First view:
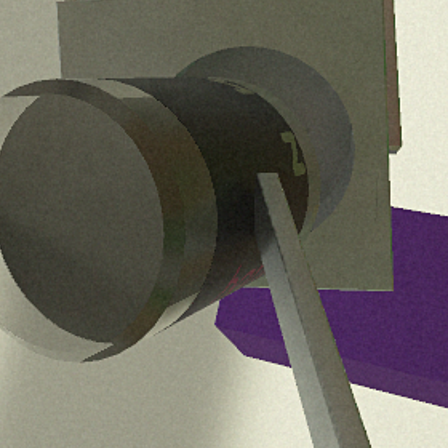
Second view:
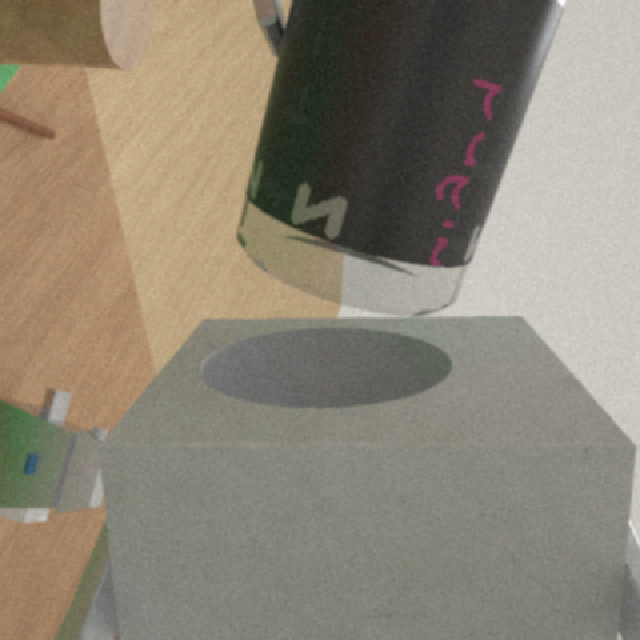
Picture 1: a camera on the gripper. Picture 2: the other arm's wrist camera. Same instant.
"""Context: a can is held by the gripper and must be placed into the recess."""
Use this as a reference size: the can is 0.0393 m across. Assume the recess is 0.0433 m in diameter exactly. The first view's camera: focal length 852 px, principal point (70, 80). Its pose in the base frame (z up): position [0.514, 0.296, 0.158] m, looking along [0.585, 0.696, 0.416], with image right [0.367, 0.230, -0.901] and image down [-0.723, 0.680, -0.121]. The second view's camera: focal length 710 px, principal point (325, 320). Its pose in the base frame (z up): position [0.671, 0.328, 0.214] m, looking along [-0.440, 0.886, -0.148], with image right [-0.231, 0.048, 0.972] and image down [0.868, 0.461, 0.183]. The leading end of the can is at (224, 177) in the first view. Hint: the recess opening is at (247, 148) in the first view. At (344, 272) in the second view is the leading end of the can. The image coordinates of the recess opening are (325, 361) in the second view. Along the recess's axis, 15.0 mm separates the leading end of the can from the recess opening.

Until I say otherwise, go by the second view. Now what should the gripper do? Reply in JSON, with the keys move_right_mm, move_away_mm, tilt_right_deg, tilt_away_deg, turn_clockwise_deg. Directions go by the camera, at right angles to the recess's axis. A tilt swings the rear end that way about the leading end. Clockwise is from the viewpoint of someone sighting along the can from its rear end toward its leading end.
{"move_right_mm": -3.6, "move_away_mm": -3.2, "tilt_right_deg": -17, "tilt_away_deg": 6, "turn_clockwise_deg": 0}

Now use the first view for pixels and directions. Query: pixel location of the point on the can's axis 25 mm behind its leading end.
(166, 192)

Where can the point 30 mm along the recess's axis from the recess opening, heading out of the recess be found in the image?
(234, 175)

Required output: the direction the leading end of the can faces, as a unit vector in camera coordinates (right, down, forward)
[0.55, 0.00, 0.83]

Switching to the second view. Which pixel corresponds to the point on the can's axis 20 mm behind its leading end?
(379, 158)

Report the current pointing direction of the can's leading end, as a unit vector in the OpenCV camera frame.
[-0.27, 0.90, 0.34]

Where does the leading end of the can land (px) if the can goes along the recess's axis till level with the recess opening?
(345, 355)

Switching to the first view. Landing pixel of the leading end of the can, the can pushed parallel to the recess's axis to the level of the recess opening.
(231, 164)

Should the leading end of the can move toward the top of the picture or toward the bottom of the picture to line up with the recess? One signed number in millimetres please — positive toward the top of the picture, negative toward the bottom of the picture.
3.6

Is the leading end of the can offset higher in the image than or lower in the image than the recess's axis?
Lower
